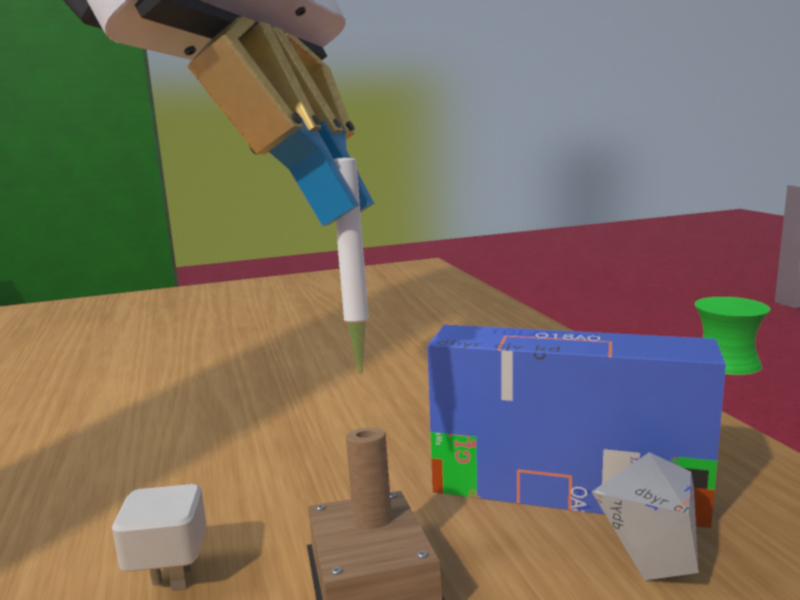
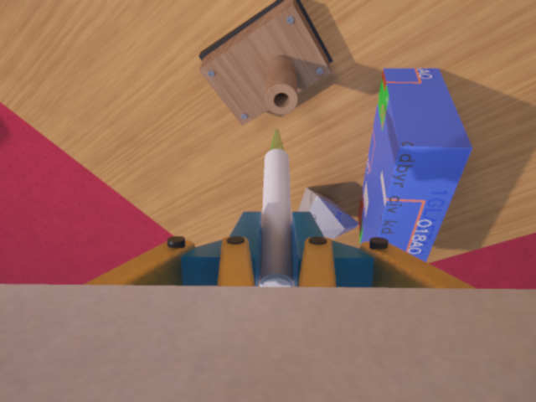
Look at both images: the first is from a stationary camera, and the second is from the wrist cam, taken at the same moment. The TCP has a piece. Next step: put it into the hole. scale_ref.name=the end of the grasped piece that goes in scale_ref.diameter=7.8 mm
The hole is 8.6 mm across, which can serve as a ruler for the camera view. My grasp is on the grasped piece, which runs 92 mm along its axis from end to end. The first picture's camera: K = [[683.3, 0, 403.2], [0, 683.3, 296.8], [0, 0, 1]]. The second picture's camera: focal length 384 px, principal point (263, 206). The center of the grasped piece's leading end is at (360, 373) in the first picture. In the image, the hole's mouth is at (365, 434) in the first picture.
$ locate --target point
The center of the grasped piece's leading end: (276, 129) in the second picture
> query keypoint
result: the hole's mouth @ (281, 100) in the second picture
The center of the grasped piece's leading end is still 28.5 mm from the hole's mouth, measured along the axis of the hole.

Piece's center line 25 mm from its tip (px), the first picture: (356, 317)
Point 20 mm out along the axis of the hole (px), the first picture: (362, 390)
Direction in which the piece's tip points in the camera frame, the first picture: [0.07, 0.98, 0.16]
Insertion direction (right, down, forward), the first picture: [0.07, 0.98, 0.16]
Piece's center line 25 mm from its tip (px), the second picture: (276, 159)
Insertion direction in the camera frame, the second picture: [0.03, -0.67, 0.74]
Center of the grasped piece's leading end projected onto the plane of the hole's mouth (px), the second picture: (277, 102)
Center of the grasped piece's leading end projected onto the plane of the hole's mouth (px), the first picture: (365, 436)

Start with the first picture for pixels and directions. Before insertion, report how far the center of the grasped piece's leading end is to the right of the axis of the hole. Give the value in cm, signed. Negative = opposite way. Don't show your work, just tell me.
0.0

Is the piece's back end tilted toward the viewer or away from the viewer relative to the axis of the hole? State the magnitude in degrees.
0.0 deg

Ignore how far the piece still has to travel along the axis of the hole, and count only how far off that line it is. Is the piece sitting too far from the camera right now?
No

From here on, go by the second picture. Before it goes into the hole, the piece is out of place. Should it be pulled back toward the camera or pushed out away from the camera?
Pulled back

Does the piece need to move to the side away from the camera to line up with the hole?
No
